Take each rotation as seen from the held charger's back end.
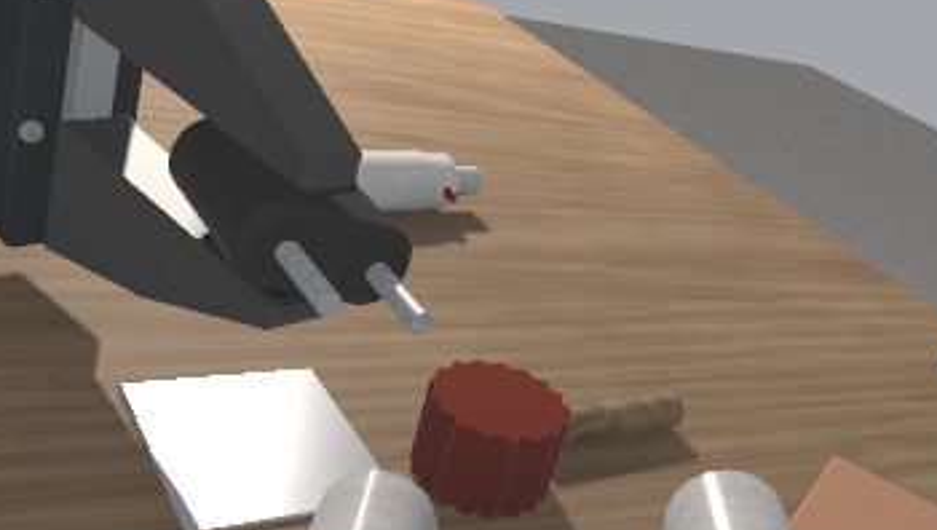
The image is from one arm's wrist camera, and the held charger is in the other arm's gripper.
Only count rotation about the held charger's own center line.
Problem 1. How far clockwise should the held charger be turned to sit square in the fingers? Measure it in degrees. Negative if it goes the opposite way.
15
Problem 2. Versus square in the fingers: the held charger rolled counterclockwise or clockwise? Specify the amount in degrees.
Counterclockwise, 15 degrees
